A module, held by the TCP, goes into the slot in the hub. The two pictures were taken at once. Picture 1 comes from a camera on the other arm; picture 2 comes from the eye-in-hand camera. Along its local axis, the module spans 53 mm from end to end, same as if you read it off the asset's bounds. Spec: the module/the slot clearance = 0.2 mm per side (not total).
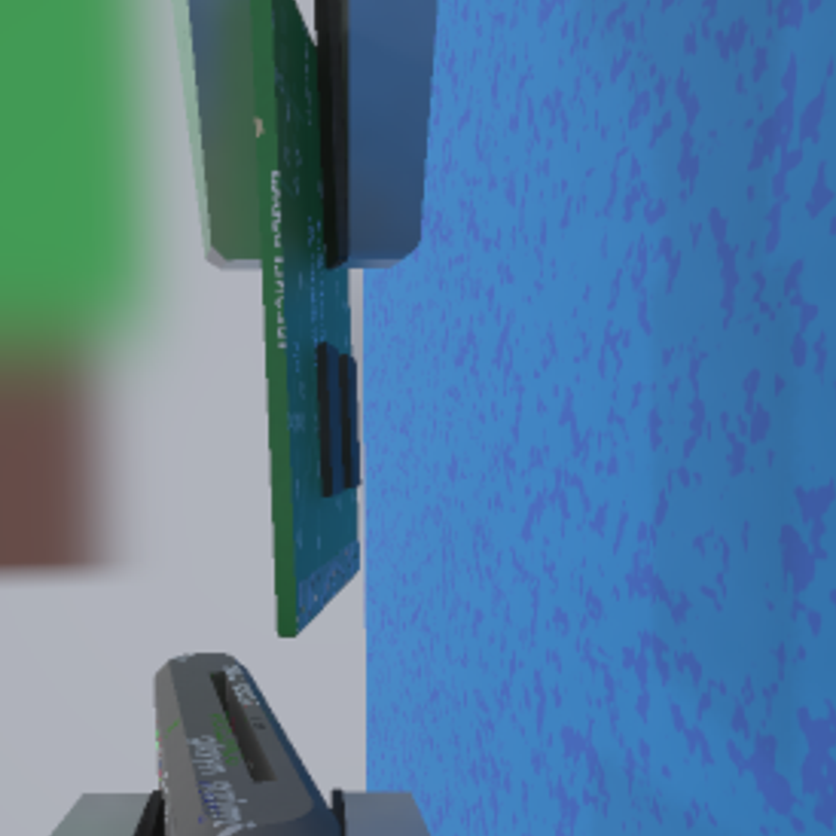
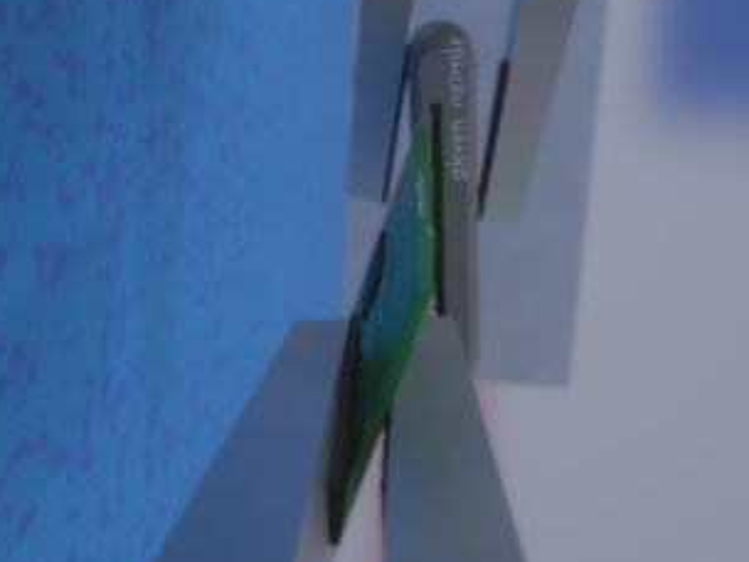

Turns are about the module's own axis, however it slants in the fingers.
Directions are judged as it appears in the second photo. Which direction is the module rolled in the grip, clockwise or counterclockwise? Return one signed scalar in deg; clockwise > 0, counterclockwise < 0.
20
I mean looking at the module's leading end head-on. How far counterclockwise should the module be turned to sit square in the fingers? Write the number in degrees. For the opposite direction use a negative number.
-20
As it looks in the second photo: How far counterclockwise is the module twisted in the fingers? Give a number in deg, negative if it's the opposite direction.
-20
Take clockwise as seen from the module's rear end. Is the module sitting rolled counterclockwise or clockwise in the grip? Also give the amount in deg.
Clockwise, 20°
